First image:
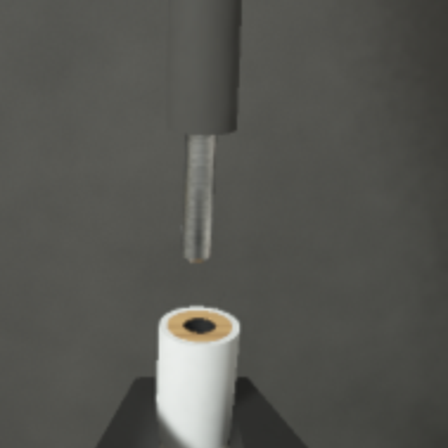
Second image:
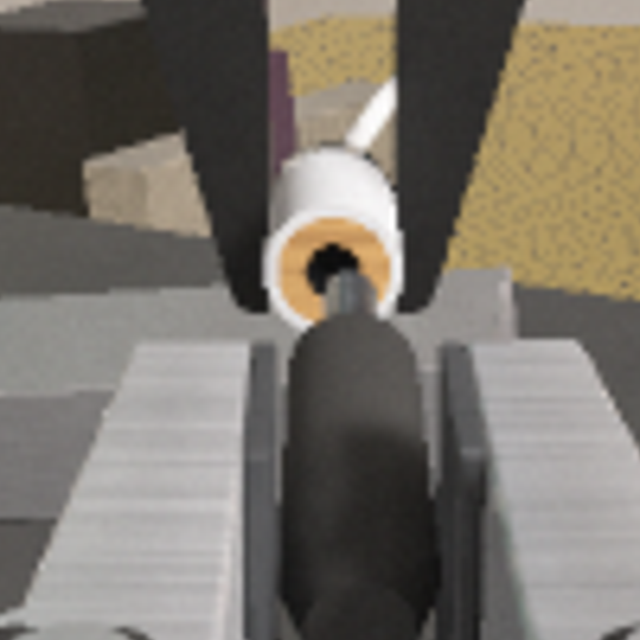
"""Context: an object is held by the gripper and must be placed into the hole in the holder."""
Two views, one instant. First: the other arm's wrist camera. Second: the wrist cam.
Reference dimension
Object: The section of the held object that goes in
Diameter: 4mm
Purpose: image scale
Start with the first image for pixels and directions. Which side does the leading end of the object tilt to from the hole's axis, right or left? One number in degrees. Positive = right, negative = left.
0
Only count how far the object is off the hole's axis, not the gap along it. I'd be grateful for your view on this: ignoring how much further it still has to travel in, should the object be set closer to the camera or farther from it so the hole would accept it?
farther
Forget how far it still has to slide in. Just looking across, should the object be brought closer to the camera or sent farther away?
farther away
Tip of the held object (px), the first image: [195, 258]
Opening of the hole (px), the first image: [199, 325]
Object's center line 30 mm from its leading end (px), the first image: [204, 32]
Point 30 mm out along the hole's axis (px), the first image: [209, 119]
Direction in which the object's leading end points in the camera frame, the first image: [-0.01, 0.97, 0.23]
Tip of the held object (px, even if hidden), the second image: [350, 293]
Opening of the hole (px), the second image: [333, 271]
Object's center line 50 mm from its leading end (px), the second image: [359, 574]
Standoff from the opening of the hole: 11 mm
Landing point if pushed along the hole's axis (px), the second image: [348, 252]
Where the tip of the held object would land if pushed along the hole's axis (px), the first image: [191, 331]
